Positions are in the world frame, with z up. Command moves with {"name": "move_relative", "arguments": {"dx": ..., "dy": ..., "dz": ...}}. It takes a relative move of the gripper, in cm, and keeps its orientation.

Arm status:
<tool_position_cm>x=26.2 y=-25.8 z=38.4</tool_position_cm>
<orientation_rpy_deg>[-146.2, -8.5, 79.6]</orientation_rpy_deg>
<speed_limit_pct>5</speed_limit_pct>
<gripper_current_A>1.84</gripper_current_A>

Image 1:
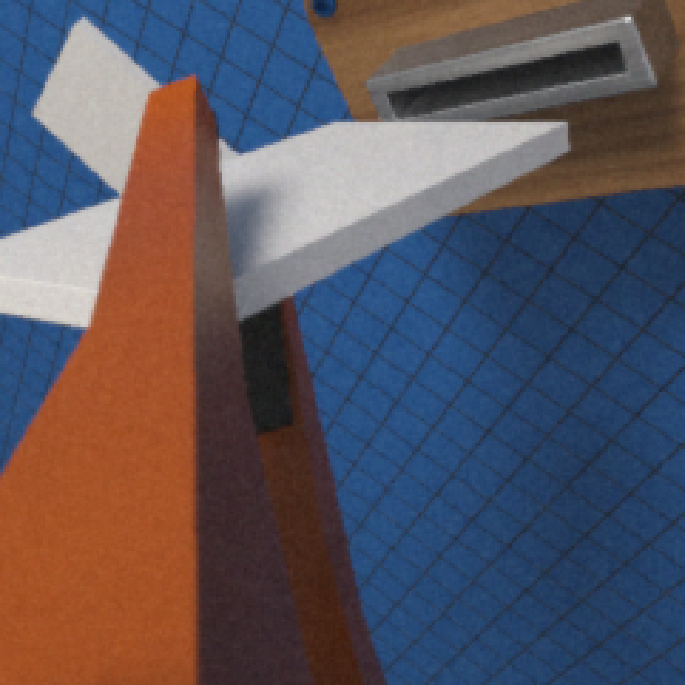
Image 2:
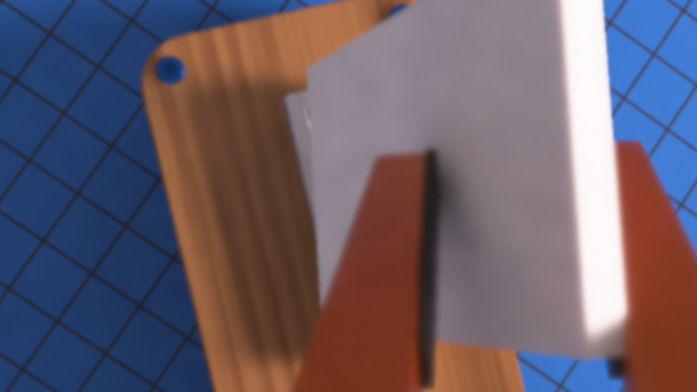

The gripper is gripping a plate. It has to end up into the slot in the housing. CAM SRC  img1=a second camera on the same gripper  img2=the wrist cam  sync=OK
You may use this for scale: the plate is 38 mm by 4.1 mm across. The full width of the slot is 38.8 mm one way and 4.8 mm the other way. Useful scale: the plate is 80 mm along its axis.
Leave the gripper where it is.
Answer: {"name": "move_relative", "arguments": {"dx": 0.0, "dy": 0.0, "dz": 0.0}}
